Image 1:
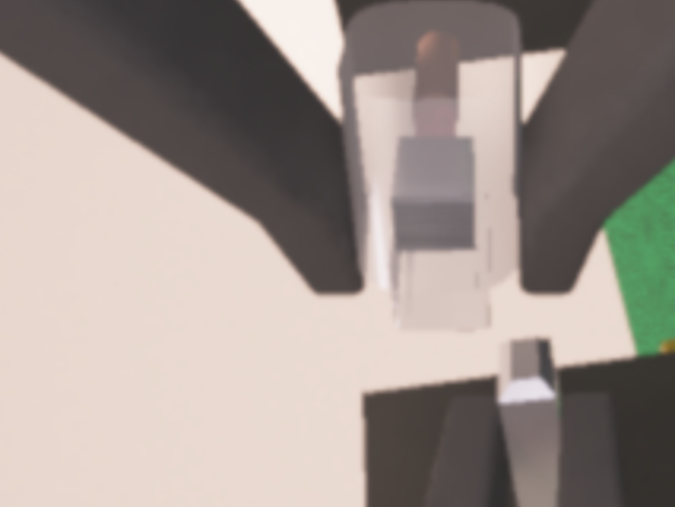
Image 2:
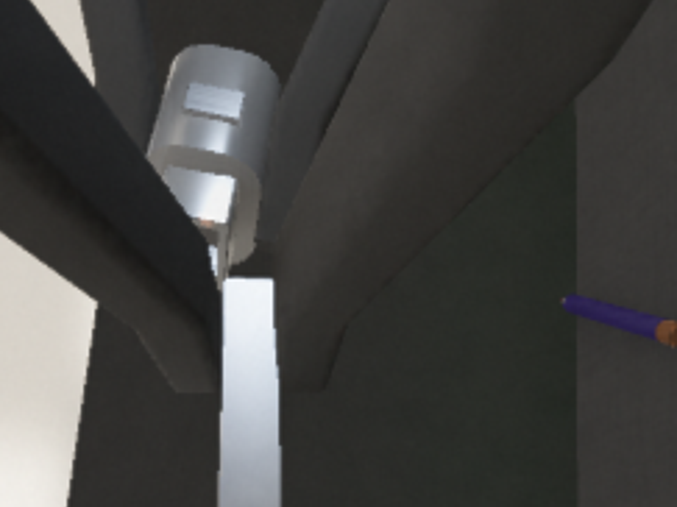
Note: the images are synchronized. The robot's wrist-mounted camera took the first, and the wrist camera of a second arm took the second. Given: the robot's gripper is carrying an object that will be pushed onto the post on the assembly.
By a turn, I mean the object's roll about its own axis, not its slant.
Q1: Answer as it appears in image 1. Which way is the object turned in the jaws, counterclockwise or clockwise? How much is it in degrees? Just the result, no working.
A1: 1 degree counterclockwise

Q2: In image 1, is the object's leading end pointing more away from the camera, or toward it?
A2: Away
